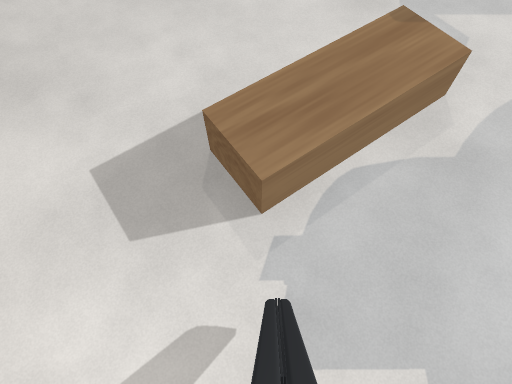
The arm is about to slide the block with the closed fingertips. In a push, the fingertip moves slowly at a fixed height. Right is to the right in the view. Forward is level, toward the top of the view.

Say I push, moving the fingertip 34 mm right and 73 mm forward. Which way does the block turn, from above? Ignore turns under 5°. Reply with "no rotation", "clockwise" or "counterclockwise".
no rotation
